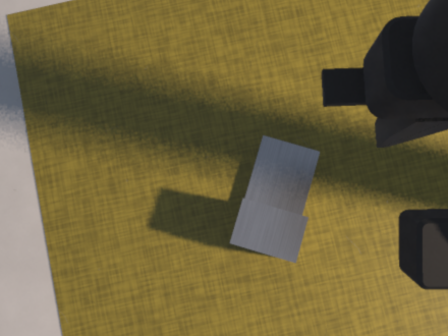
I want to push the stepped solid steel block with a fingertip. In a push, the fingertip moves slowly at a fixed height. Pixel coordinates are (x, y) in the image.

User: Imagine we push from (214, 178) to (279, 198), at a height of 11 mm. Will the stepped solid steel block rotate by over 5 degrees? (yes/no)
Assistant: yes

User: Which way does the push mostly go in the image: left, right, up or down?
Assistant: right
